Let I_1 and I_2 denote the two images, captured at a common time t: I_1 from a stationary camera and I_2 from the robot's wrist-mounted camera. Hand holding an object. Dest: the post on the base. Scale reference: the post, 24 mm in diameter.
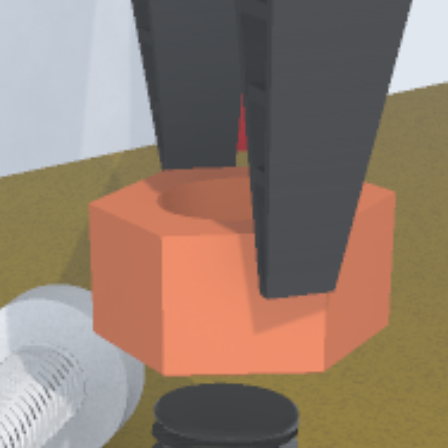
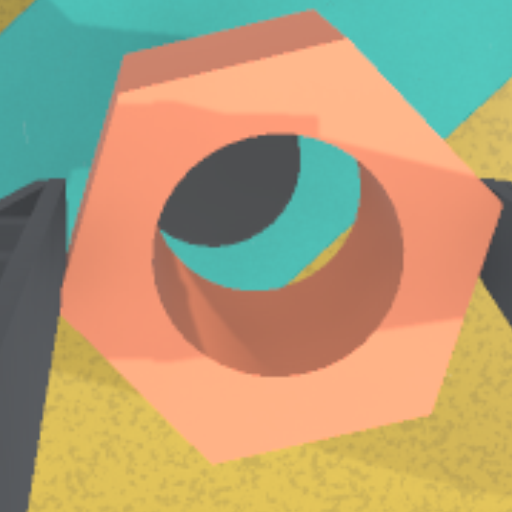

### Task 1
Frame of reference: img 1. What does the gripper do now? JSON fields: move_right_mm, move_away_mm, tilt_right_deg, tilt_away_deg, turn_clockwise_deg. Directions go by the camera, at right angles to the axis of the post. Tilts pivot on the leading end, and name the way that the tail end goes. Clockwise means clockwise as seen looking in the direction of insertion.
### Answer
{"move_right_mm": -1.4, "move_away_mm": 4.2, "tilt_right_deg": 2, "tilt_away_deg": 2, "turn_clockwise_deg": 0}
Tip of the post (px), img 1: [226, 405]
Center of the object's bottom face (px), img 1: [238, 330]
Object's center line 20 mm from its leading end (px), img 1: [239, 200]
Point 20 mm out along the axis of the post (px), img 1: [231, 283]
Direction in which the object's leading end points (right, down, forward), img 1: [0.07, 0.89, 0.44]
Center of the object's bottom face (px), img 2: [255, 190]
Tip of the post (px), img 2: [212, 161]
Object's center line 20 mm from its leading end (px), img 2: [277, 255]
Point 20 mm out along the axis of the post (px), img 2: [220, 204]
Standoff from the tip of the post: 13.9 mm
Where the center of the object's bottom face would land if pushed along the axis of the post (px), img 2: [246, 161]
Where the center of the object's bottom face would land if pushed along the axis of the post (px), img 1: [234, 415]
